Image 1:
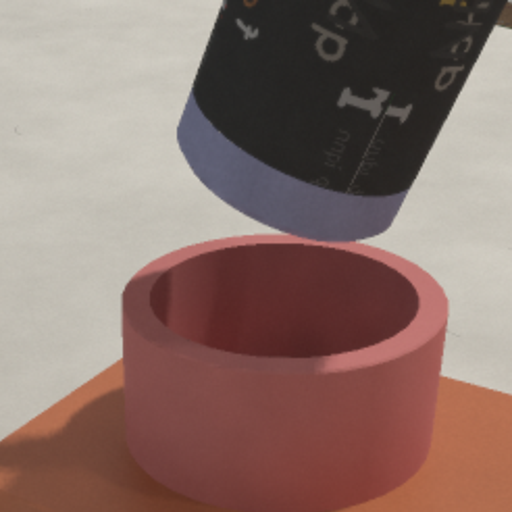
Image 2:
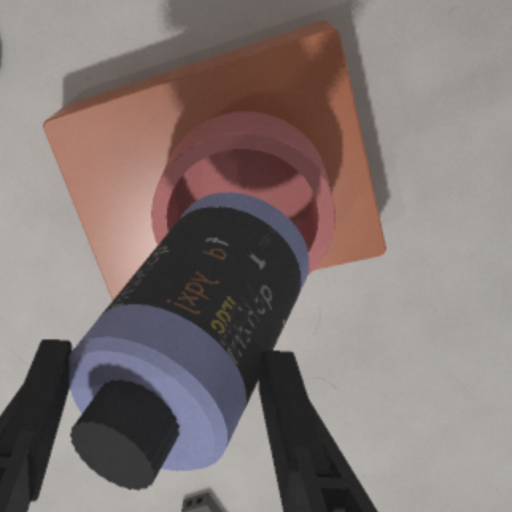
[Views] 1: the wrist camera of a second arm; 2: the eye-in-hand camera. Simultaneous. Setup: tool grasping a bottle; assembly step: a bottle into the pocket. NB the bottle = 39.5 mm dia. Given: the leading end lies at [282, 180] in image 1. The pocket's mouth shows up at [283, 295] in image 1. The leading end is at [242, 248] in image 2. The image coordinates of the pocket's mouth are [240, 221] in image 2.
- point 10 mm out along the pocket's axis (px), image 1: [285, 241]
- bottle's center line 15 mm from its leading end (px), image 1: [319, 97]
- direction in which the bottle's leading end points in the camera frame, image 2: [0.47, -0.54, 0.70]
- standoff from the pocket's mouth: 20.4 mm
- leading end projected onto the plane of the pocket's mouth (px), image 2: [244, 221]
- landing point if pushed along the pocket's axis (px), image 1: [277, 293]
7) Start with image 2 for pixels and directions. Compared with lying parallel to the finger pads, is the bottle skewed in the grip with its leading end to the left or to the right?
right
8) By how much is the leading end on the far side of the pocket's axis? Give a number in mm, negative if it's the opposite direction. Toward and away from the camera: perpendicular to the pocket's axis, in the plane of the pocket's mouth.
-0.2
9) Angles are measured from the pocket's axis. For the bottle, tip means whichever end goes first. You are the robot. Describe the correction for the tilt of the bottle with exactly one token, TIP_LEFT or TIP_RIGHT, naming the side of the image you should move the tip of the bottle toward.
TIP_LEFT
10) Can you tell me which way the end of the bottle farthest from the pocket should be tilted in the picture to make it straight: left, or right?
Right
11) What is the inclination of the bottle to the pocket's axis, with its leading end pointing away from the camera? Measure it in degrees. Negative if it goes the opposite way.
-11
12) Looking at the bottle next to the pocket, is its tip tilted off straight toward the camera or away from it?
Its tip is tilted off toward the camera.
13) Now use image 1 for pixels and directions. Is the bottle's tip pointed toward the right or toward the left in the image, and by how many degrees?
Toward the left, 20°
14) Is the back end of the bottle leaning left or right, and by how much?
Right, 20°
